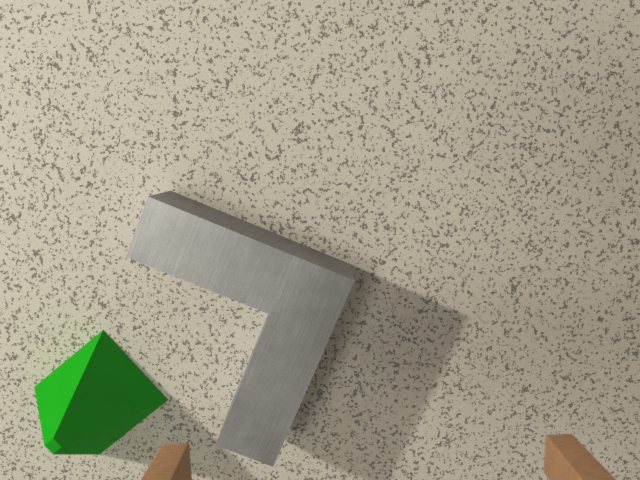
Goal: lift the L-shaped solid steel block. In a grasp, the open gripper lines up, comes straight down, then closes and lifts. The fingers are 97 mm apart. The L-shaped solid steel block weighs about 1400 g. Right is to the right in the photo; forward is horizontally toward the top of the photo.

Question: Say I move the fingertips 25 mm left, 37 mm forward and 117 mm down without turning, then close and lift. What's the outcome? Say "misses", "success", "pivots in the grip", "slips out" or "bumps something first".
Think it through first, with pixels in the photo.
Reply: Open fingertips: (196, 249) and (395, 244)
Their height above the table: 15 mm
Way in: a finger hits the L-shaped solid steel block at (171, 270).
Answer: bumps something first

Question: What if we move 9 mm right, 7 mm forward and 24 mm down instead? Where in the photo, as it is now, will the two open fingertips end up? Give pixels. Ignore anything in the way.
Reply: (238, 398) and (544, 390)

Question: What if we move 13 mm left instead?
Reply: (144, 462) and (497, 453)
